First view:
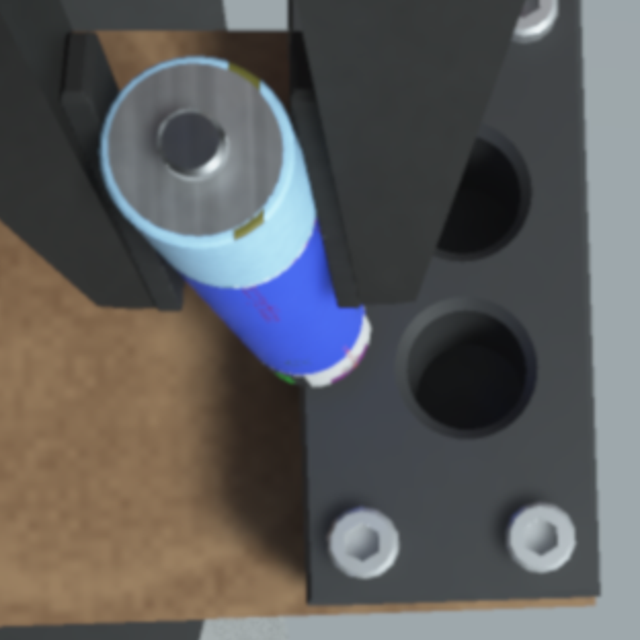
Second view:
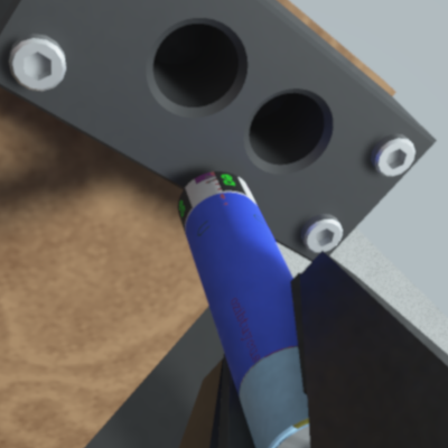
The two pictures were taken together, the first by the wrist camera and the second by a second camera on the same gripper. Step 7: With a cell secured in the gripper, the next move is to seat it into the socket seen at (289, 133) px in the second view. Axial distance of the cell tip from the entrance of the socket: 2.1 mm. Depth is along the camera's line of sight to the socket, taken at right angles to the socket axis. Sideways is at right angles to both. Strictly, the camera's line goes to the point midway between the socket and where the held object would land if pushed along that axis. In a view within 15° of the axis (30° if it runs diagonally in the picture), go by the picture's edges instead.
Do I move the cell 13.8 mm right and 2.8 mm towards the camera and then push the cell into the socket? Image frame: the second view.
Yes. It's already straight, so go ahead.
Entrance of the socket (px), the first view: (466, 368)
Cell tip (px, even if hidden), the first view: (311, 328)
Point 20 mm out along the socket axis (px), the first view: (461, 318)
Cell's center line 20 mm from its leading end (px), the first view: (272, 268)
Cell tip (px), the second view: (213, 202)
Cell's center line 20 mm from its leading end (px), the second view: (250, 291)
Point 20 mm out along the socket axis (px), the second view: (340, 210)
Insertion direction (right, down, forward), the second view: [-0.26, -0.59, 0.76]
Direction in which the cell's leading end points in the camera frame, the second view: [-0.26, -0.59, 0.76]
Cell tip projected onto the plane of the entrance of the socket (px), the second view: (210, 195)
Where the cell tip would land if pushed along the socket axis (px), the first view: (314, 333)
